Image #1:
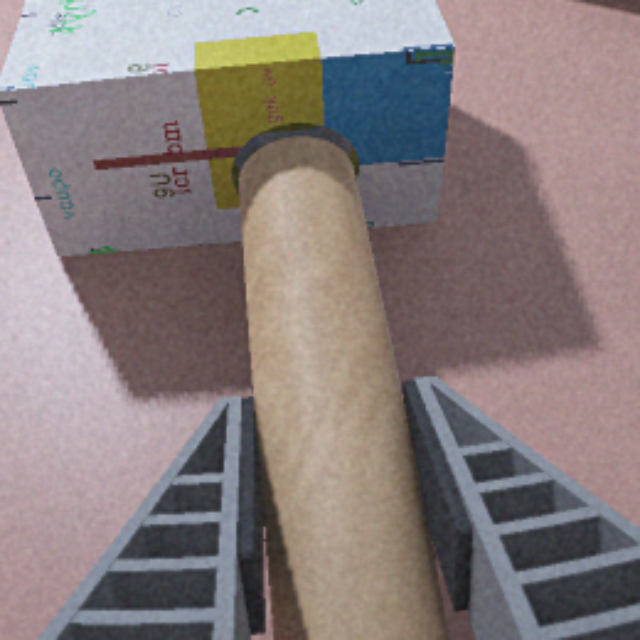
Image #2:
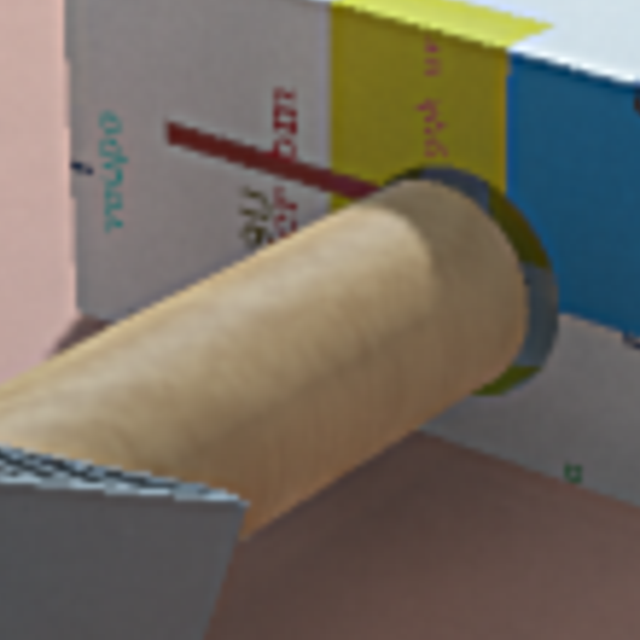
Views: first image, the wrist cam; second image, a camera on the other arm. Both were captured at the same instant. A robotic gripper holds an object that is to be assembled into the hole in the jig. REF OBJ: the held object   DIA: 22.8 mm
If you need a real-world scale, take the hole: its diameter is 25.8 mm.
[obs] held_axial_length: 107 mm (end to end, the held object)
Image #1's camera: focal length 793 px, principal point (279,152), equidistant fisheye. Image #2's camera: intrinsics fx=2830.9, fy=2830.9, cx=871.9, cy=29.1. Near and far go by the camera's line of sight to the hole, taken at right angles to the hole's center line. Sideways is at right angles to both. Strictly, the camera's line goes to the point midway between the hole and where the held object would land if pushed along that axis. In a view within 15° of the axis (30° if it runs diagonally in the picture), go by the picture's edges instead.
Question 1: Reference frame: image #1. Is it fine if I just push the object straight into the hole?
Yes. It's lined up and straight, so slide it straight in.
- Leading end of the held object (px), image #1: (296,180)
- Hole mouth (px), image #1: (295,172)
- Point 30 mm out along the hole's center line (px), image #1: (310,290)
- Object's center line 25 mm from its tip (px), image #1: (310,279)
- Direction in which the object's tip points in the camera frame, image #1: [-0.08, -0.66, 0.75]
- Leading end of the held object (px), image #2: (437,284)
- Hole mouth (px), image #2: (457,281)
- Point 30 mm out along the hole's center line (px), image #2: (268,392)
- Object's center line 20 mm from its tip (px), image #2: (313,355)
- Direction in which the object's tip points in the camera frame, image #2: [0.47, -0.27, 0.84]
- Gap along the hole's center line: 3.5 mm
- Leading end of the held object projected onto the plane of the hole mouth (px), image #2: (457,273)
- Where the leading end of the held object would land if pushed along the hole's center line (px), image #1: (295,168)
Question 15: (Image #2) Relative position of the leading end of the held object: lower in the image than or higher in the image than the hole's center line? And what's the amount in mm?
0.8 mm higher
